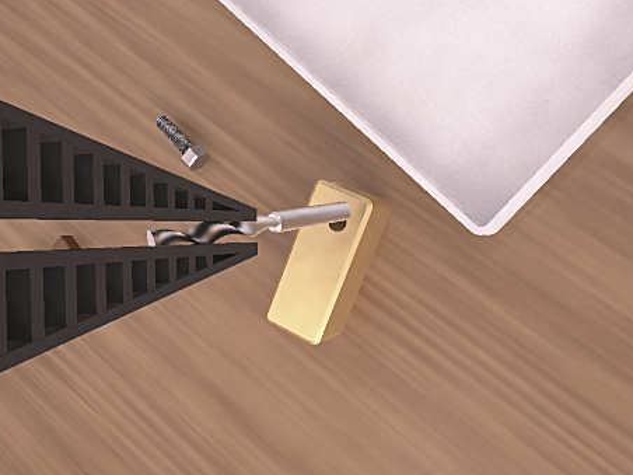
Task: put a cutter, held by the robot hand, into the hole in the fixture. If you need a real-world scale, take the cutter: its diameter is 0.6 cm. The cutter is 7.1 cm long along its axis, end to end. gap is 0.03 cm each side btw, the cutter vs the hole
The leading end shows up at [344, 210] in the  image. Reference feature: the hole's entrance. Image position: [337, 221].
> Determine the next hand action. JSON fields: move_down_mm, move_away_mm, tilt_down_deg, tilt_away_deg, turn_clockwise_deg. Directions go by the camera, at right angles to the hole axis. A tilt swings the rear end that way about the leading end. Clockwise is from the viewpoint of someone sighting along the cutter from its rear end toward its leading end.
{"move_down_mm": 3.8, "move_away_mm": 5.9, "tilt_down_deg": -8, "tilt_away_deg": -19, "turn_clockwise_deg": 0}

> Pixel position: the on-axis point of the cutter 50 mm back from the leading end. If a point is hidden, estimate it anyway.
[221, 230]

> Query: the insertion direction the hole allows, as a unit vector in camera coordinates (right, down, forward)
[0.38, -0.03, 0.92]

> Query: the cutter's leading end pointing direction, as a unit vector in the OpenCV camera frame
[0.66, -0.15, 0.74]

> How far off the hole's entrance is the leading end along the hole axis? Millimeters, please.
9 mm

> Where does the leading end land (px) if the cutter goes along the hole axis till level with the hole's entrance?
[354, 211]
